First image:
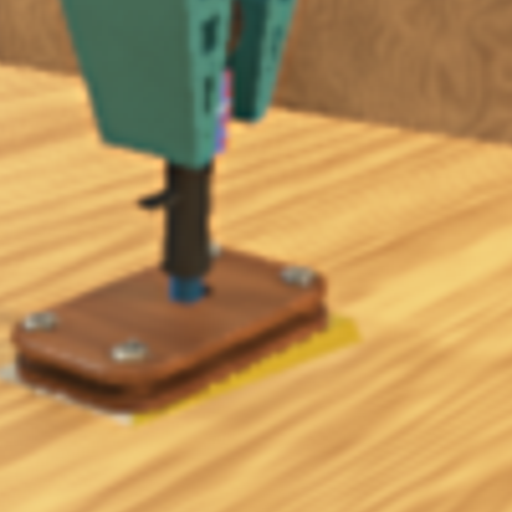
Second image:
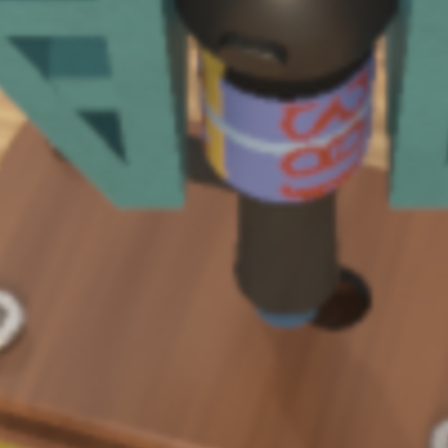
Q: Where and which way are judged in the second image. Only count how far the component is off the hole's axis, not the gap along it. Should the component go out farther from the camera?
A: Yes
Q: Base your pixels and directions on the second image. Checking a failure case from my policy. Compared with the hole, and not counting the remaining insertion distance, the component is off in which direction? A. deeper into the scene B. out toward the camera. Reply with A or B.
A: B
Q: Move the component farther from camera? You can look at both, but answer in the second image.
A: Yes
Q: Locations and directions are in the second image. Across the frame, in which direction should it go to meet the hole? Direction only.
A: right
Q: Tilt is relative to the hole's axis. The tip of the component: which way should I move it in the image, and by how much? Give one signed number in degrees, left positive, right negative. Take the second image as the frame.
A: 3°
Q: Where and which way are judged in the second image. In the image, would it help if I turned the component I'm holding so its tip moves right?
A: No
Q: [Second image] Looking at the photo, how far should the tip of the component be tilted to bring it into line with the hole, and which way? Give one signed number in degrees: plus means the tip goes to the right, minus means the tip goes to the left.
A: -3°
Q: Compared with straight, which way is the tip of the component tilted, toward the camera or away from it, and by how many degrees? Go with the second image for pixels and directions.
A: Away from the camera, 8°
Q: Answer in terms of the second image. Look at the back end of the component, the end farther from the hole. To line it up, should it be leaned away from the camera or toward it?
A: Away
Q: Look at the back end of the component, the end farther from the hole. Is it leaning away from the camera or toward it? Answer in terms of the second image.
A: Toward it
